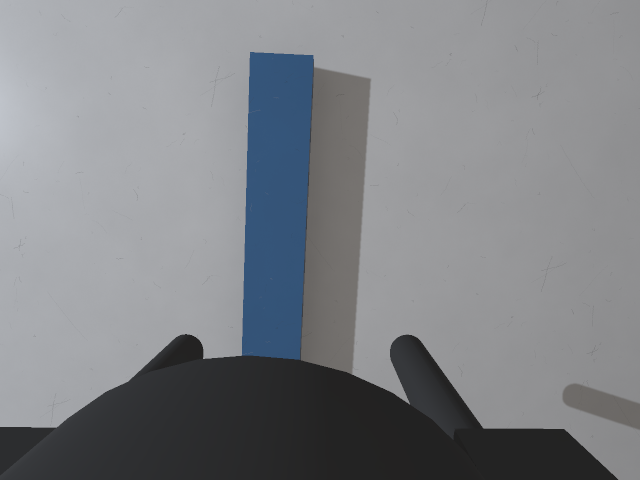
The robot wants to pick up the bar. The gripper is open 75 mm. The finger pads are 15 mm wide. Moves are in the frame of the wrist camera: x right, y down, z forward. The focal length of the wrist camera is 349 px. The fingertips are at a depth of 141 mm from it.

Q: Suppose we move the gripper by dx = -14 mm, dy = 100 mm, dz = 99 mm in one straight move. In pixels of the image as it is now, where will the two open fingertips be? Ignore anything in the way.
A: [231, 451] and [340, 451]

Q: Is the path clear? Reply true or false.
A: true
